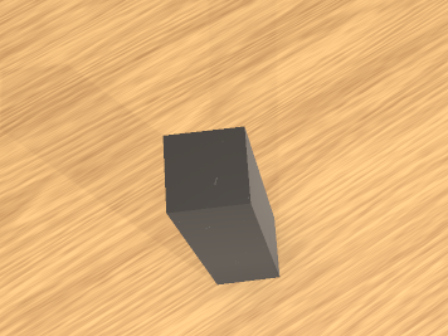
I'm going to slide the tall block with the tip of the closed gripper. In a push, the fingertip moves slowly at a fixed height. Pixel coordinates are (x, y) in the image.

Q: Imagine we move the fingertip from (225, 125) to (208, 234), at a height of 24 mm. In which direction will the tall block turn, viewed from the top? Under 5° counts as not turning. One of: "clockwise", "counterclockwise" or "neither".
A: counterclockwise
